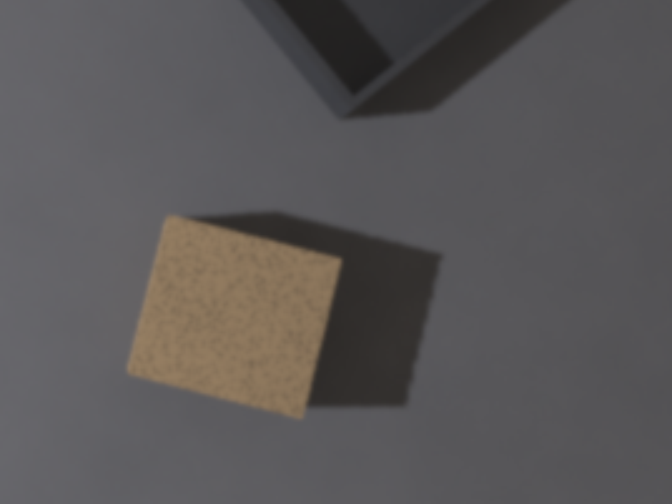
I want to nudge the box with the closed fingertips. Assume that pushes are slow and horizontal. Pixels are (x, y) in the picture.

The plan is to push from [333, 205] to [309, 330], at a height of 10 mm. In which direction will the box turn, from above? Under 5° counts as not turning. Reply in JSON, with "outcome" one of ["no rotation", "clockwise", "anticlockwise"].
{"outcome": "clockwise"}
